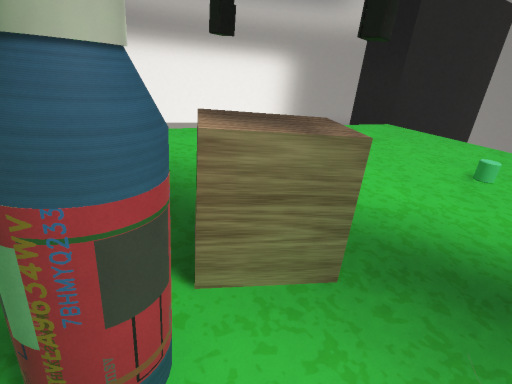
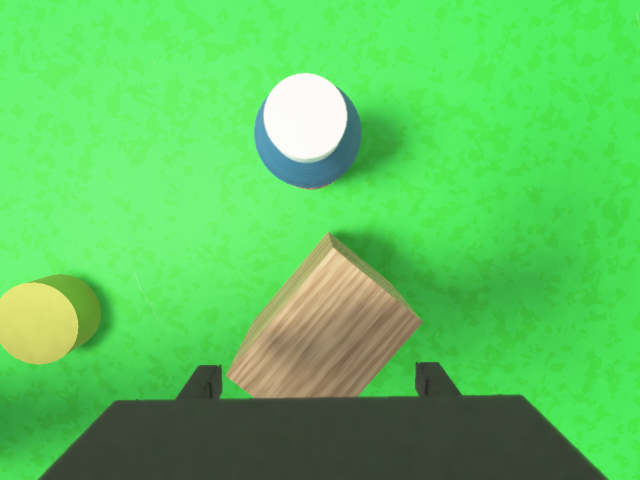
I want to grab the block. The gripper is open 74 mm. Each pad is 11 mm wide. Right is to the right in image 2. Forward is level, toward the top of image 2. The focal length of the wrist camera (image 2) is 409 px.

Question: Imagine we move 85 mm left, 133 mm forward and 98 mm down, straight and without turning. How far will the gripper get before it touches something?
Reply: About 93 mm
